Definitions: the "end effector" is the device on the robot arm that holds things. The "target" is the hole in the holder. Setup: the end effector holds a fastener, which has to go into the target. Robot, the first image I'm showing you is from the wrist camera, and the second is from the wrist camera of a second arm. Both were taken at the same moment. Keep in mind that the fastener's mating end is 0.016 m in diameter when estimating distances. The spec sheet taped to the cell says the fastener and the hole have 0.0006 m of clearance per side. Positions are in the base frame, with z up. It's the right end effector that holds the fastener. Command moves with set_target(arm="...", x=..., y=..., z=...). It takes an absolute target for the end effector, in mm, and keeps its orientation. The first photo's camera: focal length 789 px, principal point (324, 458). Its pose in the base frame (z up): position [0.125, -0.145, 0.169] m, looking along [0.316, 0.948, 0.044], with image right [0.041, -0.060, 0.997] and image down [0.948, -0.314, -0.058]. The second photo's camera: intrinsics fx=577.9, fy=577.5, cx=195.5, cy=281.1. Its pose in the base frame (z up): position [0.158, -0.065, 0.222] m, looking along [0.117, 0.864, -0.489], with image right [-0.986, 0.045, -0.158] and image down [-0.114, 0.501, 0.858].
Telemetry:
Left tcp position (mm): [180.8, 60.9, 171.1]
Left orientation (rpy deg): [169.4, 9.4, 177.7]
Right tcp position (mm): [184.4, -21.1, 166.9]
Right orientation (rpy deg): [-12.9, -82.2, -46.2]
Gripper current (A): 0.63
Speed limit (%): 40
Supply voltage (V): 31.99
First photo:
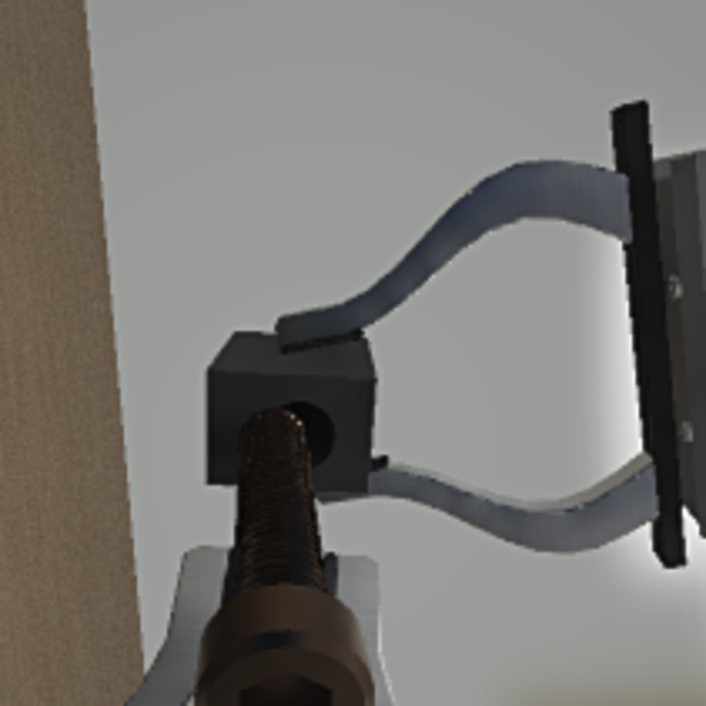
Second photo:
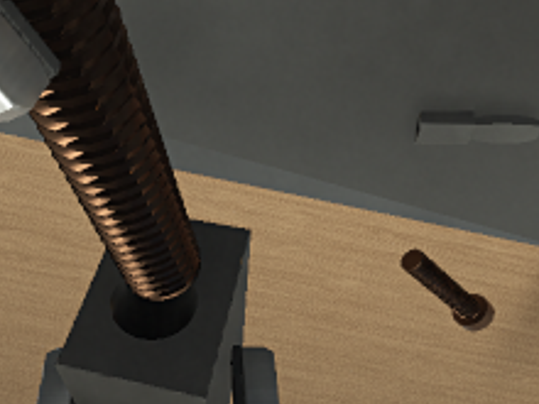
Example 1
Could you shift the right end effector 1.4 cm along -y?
set_target(arm="right", x=184.4, y=-35.1, z=166.9)
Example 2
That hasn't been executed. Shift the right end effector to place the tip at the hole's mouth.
set_target(arm="right", x=185.3, y=-18.6, z=173.3)
